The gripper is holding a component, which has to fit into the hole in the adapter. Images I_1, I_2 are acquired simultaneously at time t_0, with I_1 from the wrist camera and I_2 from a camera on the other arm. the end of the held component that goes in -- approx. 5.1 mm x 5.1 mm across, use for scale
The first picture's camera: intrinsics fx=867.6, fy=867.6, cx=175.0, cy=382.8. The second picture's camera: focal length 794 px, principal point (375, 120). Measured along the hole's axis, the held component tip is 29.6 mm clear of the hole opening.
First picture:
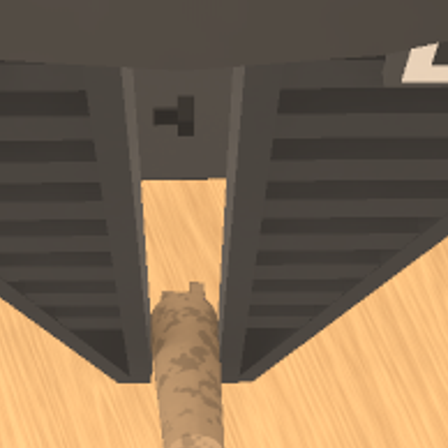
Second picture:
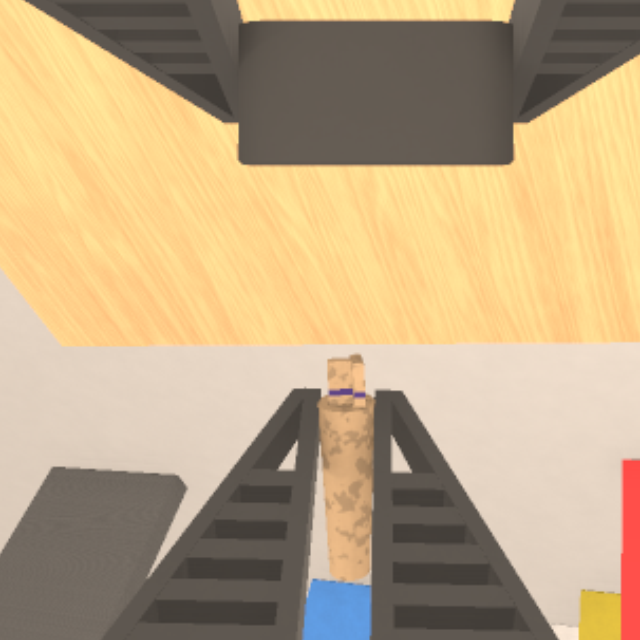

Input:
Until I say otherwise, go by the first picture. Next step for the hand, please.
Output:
Roll the component 7° counterclockwise, as seen from its back end. Shift the component 12.6 mm toward the camera. Then slide it straight in.
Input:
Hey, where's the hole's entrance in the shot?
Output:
(174, 116)
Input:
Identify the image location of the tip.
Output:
(181, 297)
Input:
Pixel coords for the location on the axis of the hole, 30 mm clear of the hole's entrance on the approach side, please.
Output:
(178, 207)
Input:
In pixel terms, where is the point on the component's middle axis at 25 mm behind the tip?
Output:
(191, 423)
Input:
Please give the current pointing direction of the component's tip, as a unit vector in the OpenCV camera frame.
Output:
[-0.04, -0.60, 0.80]
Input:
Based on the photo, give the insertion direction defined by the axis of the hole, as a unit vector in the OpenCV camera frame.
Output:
[-0.02, -0.60, 0.80]
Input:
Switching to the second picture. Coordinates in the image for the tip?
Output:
(345, 359)
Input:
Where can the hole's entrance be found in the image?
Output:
(339, 160)
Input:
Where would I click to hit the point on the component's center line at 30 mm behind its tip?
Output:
(349, 565)
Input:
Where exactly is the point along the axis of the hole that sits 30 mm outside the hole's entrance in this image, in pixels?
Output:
(339, 389)
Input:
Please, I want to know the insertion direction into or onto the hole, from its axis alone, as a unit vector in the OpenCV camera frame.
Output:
[0.00, -1.00, 0.02]
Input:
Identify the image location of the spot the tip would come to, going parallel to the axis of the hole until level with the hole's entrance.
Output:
(345, 157)
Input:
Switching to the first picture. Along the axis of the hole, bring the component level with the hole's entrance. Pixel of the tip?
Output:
(176, 197)
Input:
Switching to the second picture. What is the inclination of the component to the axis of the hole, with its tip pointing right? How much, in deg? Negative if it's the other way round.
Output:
-1
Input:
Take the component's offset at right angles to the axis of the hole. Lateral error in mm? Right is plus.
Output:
0.8 mm
